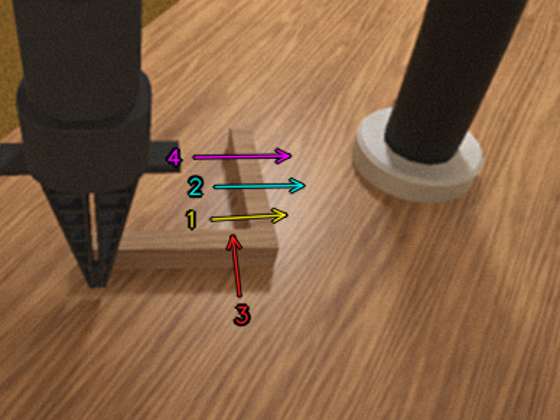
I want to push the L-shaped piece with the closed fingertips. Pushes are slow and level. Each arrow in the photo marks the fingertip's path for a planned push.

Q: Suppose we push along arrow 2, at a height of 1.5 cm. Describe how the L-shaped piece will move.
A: It slides, and turns clockwise by about 20° (seen from above).

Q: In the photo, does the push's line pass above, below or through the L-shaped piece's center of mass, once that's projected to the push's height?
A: Above it

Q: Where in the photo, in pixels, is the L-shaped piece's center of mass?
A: (213, 217)

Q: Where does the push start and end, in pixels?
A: From (215, 186) to (302, 185)
